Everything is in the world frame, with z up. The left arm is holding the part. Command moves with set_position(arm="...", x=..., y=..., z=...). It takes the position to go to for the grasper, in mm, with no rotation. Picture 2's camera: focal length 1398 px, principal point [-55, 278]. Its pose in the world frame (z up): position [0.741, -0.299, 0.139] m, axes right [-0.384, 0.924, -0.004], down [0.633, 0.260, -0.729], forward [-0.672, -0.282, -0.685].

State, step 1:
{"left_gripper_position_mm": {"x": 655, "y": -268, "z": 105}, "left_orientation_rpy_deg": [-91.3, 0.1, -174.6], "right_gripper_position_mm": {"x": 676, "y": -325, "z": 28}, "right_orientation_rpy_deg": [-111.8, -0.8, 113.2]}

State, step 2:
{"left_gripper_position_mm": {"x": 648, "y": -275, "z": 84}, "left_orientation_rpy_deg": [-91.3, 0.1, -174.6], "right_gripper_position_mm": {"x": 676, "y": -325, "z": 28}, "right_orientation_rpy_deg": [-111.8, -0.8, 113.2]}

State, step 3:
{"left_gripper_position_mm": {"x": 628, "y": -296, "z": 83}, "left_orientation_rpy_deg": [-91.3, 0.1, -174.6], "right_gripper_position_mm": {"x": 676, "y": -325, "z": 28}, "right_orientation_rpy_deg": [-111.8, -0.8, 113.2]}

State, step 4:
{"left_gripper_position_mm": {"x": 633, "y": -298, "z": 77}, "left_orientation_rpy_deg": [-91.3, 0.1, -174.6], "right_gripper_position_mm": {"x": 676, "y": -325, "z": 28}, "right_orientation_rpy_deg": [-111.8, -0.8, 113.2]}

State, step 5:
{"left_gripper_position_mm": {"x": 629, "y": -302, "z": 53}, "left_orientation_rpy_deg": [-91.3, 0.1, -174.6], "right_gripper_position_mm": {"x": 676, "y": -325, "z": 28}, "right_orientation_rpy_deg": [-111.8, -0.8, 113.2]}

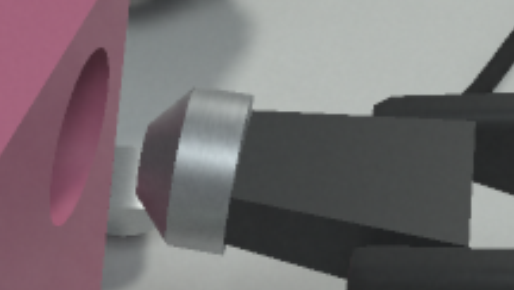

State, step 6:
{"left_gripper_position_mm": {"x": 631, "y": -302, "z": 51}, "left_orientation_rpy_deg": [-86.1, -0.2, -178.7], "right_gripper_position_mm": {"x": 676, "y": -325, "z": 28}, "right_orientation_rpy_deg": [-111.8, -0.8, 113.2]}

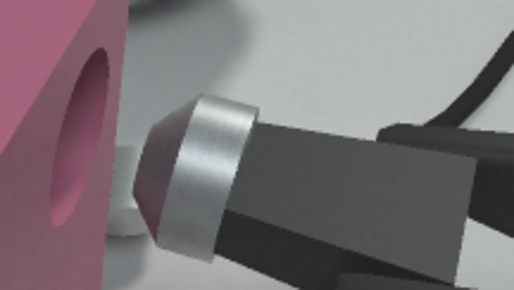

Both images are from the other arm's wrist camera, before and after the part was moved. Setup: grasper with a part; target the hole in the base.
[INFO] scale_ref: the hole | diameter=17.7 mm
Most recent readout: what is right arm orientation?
[-111.8, -0.8, 113.2]
